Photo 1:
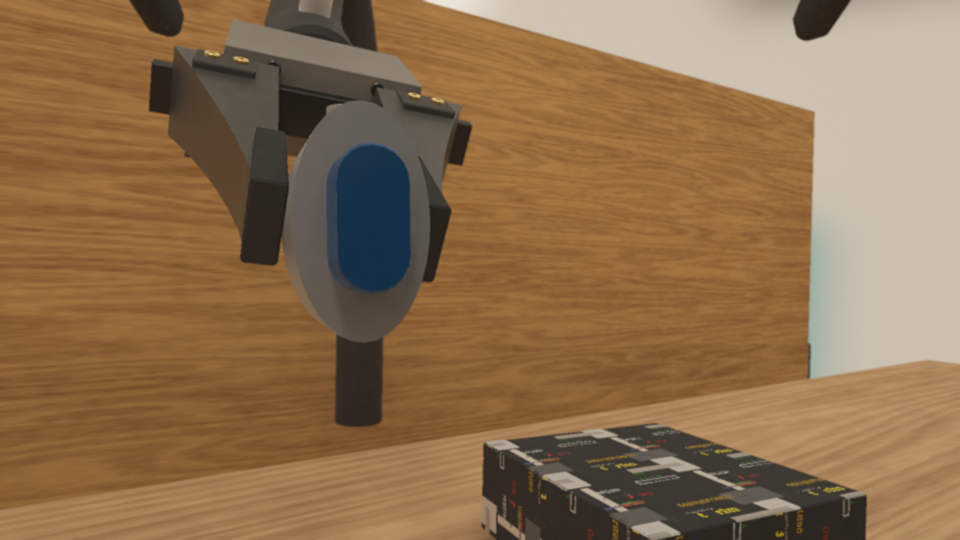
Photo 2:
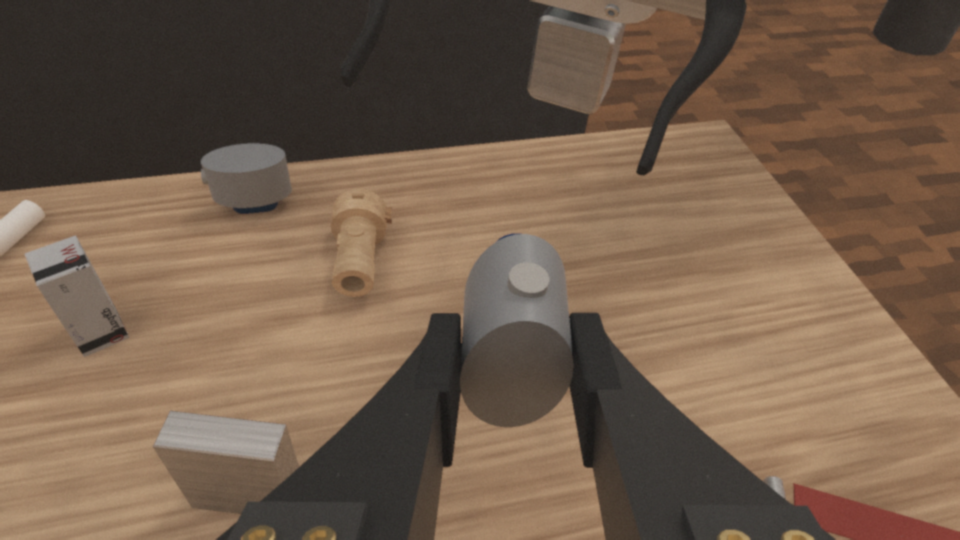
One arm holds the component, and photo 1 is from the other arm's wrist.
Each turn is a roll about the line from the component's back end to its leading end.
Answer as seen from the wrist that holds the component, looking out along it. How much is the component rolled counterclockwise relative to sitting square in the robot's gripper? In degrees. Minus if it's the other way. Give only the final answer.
-7

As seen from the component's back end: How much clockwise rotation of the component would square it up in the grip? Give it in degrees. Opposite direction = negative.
-7

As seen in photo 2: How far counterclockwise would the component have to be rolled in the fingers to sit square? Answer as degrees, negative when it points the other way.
7
